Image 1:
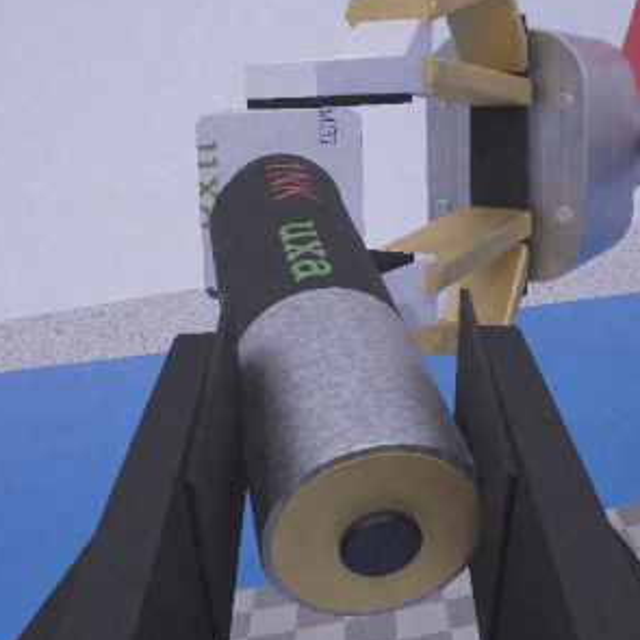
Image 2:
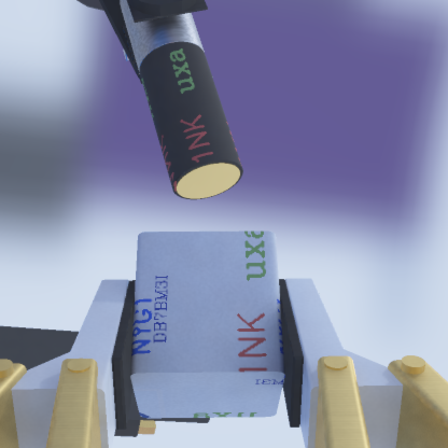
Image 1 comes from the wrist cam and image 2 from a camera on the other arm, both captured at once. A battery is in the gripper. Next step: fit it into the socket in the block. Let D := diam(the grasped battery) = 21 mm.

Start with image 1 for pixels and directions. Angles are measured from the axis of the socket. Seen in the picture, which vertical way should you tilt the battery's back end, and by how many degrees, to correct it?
Up, 14°
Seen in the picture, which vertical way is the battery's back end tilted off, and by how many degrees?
Down, 14°
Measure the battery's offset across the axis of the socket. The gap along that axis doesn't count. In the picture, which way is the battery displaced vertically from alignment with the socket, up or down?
Up
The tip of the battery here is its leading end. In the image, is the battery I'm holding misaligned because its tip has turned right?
No
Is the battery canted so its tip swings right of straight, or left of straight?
Left
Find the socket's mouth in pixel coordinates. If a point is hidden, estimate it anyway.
[281, 215]
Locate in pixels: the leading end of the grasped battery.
[277, 223]
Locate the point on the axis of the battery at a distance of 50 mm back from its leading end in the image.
[336, 409]
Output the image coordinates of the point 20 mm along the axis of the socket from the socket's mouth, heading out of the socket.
[278, 233]
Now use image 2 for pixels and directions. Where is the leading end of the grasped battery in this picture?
[208, 181]
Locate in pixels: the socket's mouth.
[199, 262]
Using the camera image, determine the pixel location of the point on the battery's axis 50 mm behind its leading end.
[166, 45]
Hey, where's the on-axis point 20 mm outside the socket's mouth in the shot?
[199, 201]
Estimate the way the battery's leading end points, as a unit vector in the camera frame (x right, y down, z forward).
[0.27, 0.89, -0.37]
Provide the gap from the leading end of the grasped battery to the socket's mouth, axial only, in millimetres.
27 mm
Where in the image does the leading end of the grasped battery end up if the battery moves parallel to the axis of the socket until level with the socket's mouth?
[209, 261]
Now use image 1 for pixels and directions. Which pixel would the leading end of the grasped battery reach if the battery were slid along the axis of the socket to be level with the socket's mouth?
[281, 202]
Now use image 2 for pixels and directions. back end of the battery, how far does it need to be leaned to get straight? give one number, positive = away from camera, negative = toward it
+8°
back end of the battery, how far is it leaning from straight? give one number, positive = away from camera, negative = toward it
-8°
